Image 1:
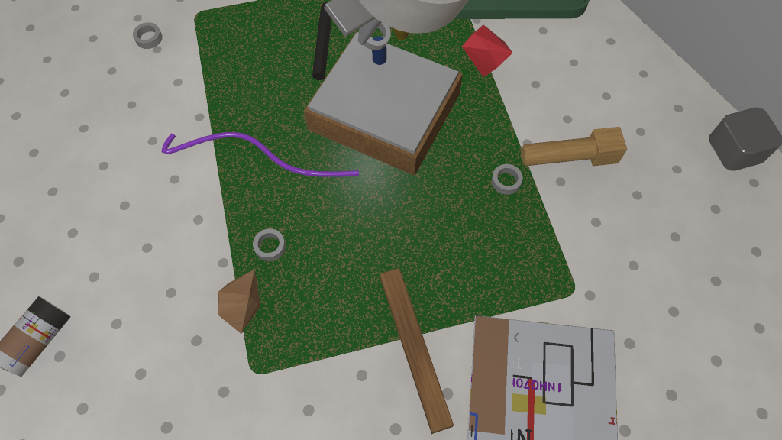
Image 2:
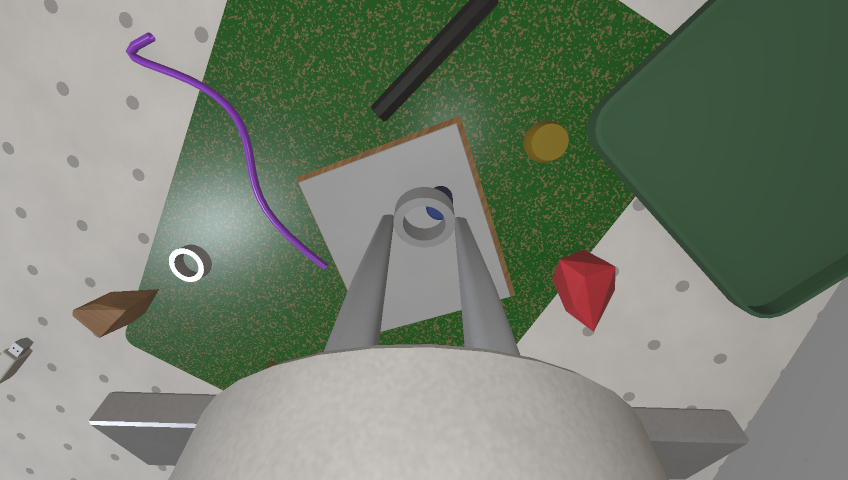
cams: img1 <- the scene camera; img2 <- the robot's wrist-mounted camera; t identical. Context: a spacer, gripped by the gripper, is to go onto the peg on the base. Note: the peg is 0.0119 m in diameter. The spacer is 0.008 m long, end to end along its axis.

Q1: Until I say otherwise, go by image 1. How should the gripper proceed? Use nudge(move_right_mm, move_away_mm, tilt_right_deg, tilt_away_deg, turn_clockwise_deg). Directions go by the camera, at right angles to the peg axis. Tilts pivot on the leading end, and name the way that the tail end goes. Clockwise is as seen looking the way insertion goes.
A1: nudge(4.4, 3.6, -17, 14, 0)
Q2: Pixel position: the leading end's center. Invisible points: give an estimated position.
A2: [373, 36]
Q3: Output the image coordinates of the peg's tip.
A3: [378, 41]
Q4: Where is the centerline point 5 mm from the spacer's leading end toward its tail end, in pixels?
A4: [374, 33]
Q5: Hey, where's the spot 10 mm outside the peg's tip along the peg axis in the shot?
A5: [378, 32]
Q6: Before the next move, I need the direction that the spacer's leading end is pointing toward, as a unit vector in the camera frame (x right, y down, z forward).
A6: [-0.30, 0.19, 0.94]
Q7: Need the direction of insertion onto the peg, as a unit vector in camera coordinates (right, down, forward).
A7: [0.00, 0.42, 0.91]
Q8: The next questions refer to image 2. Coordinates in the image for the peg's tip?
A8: [439, 207]
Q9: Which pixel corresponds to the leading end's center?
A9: [424, 212]
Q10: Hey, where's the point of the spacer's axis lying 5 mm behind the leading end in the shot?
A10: [424, 219]
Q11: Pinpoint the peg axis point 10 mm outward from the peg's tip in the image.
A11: [438, 212]
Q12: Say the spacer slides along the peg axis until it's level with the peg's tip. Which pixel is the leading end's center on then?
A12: [426, 206]
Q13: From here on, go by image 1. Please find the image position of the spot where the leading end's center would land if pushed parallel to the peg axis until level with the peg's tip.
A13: [373, 45]
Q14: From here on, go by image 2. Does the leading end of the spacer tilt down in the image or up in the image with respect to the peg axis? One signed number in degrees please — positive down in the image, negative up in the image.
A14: -21
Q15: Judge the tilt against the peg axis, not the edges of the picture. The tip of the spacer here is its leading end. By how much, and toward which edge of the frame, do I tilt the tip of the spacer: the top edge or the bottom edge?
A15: 21° toward the bottom edge
